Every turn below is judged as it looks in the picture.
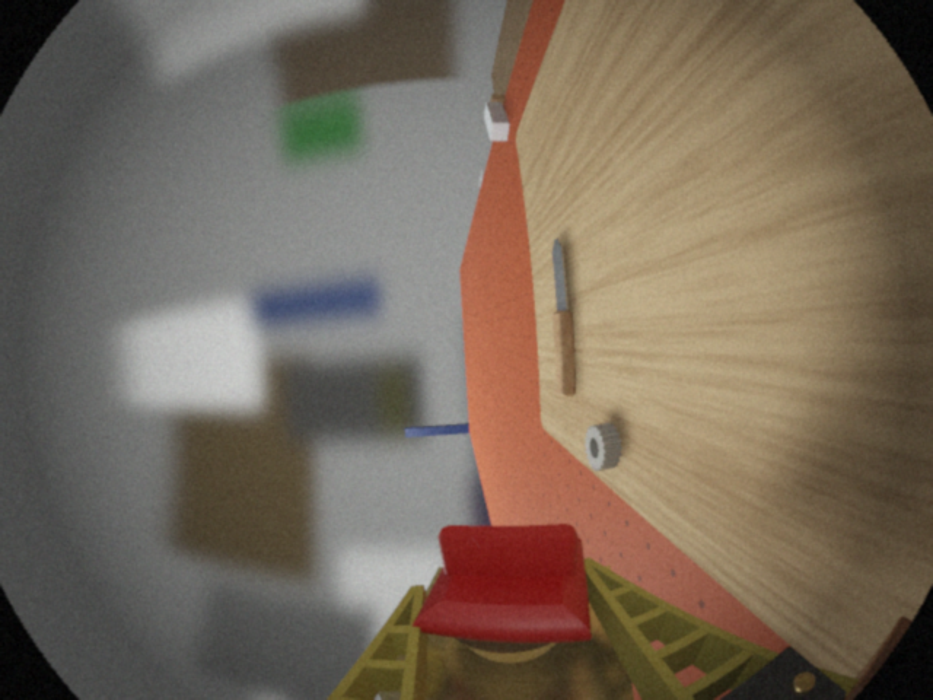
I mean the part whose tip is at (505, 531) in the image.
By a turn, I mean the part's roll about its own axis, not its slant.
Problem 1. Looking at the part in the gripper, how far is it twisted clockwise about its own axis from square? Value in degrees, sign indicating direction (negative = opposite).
+17
